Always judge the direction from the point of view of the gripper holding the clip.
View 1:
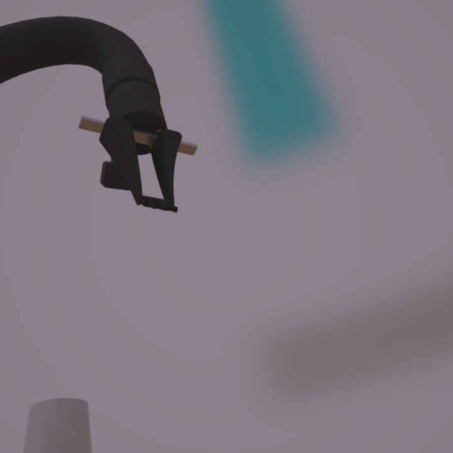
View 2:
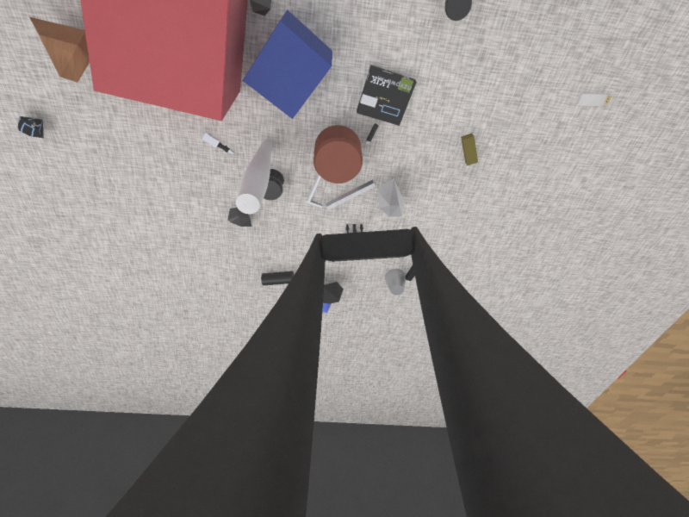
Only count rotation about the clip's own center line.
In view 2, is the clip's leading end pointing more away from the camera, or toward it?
Away
